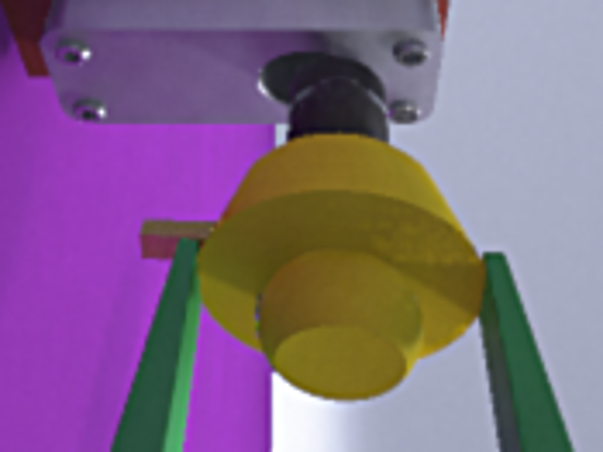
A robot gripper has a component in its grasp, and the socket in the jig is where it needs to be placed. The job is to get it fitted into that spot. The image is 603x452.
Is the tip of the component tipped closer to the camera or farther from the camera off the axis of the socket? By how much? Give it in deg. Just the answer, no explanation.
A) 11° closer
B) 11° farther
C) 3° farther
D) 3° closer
B
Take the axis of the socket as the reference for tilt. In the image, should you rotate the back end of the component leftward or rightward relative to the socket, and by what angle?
Rightward, 2°
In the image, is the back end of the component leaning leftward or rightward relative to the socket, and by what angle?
Leftward, 2°
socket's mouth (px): (307, 81)
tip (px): (337, 90)
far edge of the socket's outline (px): (308, 107)
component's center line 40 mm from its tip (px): (339, 328)
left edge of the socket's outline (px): (259, 81)
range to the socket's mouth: 15.2 cm
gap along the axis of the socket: 2 mm
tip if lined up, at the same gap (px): (307, 91)
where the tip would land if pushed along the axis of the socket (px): (336, 80)
